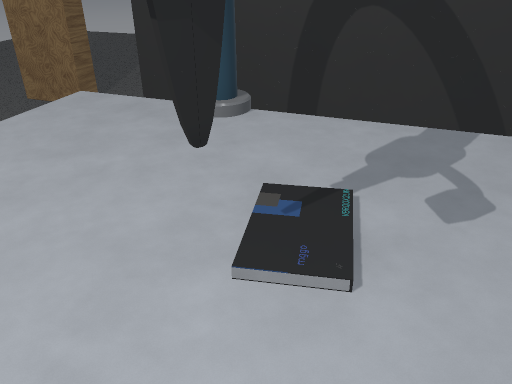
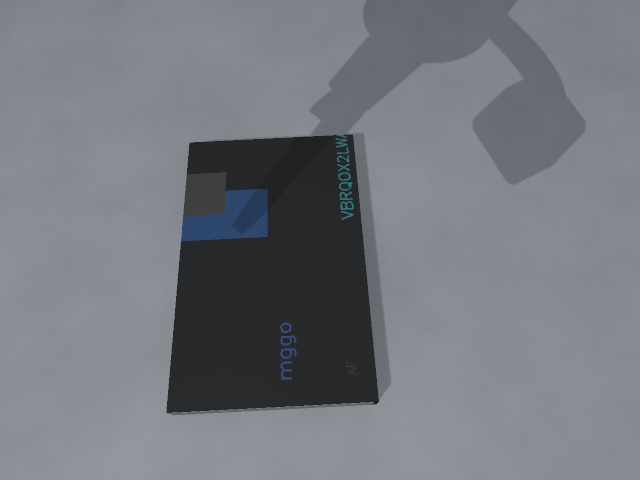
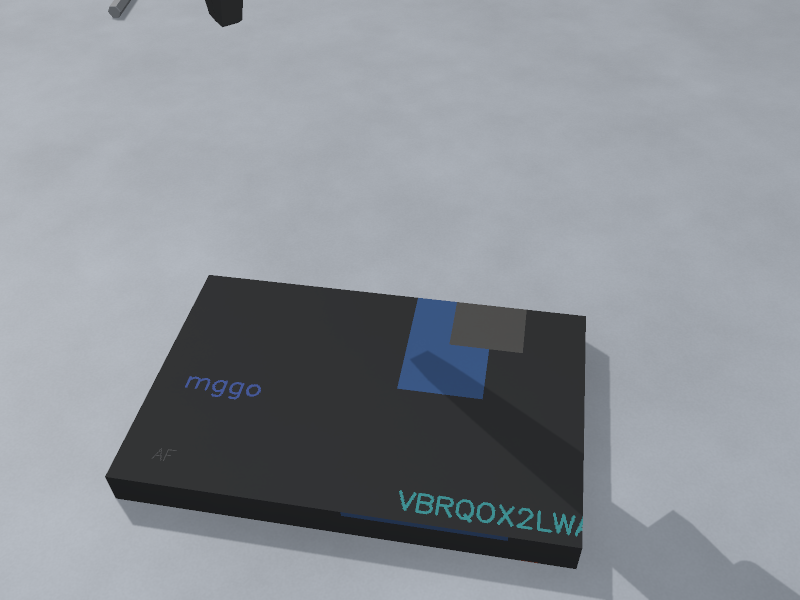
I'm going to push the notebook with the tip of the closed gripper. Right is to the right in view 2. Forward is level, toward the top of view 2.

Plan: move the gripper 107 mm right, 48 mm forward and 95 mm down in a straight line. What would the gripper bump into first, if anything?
The notebook
